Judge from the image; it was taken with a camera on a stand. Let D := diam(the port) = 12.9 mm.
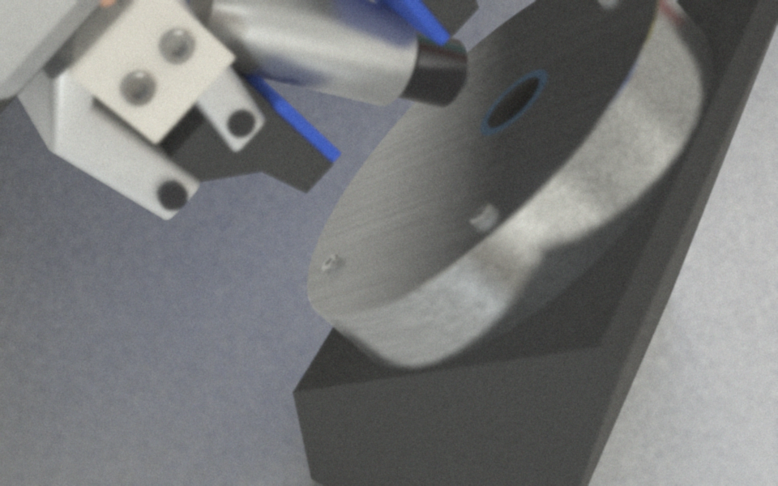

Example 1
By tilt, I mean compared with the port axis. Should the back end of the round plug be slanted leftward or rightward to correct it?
It should be slanted rightward.

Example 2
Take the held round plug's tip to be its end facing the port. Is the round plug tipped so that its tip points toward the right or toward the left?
Its tip points toward the right.

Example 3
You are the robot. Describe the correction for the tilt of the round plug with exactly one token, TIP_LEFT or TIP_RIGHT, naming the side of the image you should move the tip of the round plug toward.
TIP_LEFT

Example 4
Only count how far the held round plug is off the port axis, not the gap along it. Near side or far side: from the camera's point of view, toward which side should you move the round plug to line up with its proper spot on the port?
Far side

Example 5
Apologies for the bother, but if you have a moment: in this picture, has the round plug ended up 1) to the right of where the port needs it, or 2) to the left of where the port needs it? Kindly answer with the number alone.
2

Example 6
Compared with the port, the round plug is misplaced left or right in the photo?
Left

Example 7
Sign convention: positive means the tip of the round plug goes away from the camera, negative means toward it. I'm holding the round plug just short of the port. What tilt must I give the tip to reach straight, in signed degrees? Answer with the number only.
-22

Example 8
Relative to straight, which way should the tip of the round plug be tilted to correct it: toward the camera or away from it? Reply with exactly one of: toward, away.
toward

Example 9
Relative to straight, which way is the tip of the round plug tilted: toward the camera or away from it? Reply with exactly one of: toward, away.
away
